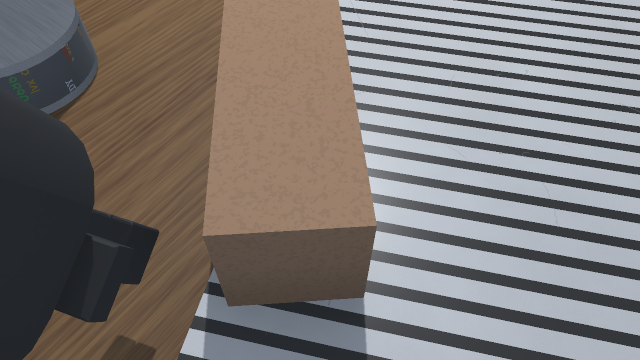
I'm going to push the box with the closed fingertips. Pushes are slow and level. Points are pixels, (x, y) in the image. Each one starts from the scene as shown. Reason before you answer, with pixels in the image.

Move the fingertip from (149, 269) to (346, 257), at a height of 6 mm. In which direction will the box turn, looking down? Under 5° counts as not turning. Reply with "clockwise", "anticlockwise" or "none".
Center of mass: (288, 133)
Looking along the push, its line passes 53 mm right of the center of mass.
Pushing on the right turns it counterclockwise.
Answer: anticlockwise

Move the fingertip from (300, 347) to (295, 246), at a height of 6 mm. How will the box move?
Center of mass: (288, 133)
Looking along the push, its line passes 1 mm right of the center of mass.
That leaves almost no lever to turn it.
Answer: It slides along with almost no turn.

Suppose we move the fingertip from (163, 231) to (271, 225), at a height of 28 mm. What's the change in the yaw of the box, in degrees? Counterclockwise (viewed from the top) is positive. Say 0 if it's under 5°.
Center of mass: (288, 133)
Looking along the push, its line passes 49 mm right of the center of mass.
Pushing on the right turns it counterclockwise.
Answer: 18

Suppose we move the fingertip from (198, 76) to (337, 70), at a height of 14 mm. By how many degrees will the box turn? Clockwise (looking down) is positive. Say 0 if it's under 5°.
Center of mass: (288, 133)
Looking along the push, its line passes 60 mm left of the center of mass.
Pushing on the left turns it clockwise.
Answer: 42

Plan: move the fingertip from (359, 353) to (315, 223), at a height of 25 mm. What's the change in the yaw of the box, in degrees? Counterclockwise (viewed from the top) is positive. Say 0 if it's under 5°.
Center of mass: (288, 133)
Looking along the push, its line passes 1 mm left of the center of mass.
That leaves almost no lever to turn it.
Answer: 0

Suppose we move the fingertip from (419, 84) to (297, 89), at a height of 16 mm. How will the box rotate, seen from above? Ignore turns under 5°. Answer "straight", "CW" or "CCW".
Center of mass: (288, 133)
Looking along the push, its line passes 43 mm right of the center of mass.
Pushing on the right turns it counterclockwise.
Answer: CCW

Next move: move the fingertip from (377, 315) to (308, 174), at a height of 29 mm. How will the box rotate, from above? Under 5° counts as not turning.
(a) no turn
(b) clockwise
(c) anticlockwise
Center of mass: (288, 133)
The line of the push goes through the center of mass.
That leaves almost no lever to turn it.
Answer: a

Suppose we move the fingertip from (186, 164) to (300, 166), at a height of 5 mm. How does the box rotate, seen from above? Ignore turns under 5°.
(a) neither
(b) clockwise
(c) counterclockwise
Center of mass: (288, 133)
The line of the push goes through the center of mass.
That leaves almost no lever to turn it.
Answer: a
